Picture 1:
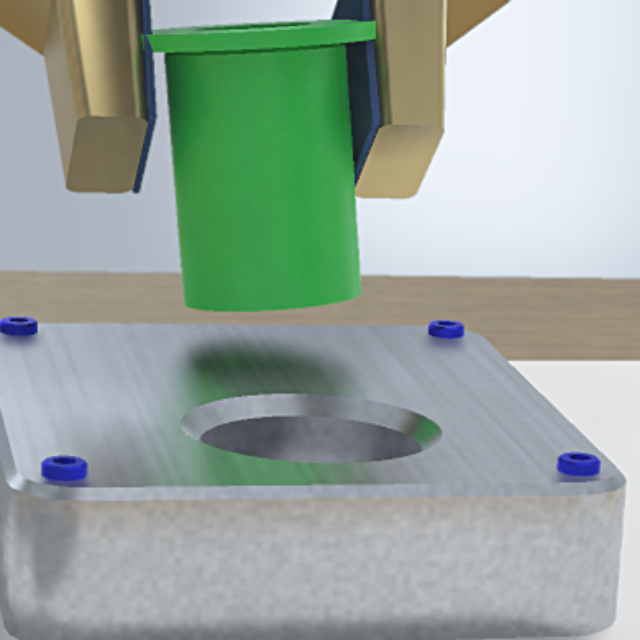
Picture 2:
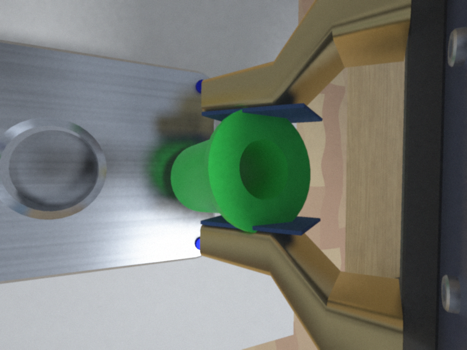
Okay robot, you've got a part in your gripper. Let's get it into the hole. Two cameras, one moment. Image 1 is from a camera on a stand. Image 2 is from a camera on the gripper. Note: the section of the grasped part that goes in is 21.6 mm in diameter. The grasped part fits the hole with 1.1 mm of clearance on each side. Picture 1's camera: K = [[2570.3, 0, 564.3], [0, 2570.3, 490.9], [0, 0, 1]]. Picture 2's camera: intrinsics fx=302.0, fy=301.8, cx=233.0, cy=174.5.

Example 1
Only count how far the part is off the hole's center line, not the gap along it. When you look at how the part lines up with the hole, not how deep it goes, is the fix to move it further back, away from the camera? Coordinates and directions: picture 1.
No
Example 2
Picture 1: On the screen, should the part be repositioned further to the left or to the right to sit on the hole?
It should be repositioned further to the right.
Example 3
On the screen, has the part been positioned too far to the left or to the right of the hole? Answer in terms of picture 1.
It has been positioned too far to the left.
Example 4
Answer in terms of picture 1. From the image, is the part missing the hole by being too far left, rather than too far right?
Yes
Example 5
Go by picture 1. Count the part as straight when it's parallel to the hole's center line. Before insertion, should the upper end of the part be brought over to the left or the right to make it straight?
right
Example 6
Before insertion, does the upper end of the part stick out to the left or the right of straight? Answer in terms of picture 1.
left
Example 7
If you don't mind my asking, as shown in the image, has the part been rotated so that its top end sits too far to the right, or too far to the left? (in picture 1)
Its top end sits 6° too far to the left.
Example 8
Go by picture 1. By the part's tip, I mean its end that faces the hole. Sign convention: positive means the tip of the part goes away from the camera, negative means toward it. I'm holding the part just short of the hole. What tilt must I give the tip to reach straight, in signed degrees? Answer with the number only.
4
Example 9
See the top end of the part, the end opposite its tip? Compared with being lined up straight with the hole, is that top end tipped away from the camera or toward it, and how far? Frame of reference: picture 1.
Away from the camera, 4 degrees.
